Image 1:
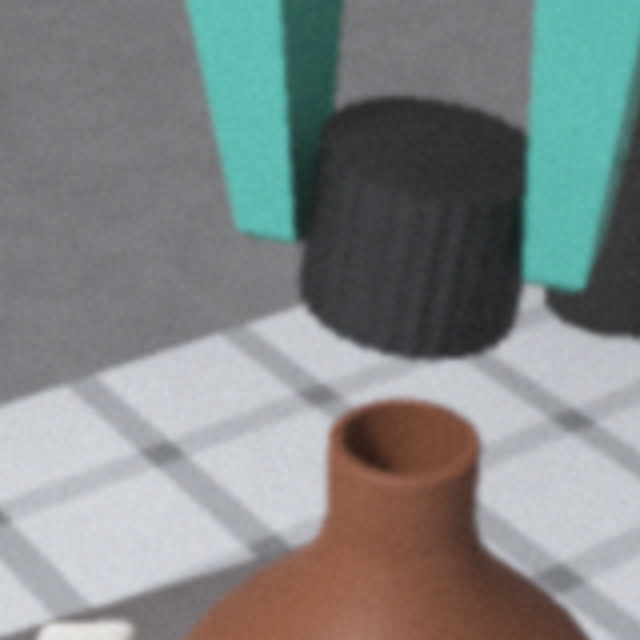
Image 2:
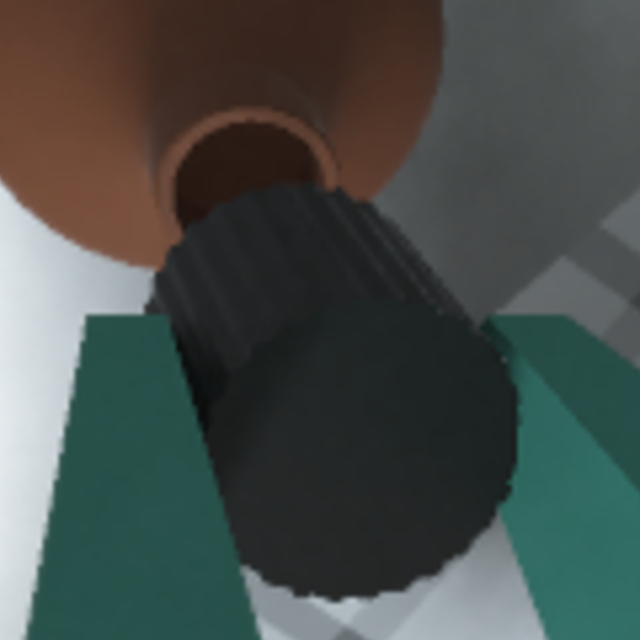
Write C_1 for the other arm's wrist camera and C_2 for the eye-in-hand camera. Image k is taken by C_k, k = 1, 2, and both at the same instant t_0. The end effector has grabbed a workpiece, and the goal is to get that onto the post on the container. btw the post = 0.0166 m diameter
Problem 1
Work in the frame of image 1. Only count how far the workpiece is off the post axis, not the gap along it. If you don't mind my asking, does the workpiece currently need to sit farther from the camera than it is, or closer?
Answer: farther

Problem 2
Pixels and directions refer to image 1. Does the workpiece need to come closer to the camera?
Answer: No.
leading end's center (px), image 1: [407, 299]
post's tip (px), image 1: [404, 438]
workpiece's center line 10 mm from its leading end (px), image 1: [424, 214]
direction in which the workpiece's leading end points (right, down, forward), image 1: [-0.18, 0.84, 0.50]
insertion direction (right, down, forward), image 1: [-0.06, 0.87, 0.49]
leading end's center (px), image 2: [285, 318]
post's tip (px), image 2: [249, 193]
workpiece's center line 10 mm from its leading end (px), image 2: [326, 389]
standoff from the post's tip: 18.0 mm
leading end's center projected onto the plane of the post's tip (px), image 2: [249, 212]
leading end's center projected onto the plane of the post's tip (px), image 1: [400, 446]

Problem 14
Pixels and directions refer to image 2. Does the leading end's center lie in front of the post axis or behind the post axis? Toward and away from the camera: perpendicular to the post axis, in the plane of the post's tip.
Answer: behind

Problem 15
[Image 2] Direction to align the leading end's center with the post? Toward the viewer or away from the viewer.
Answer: toward
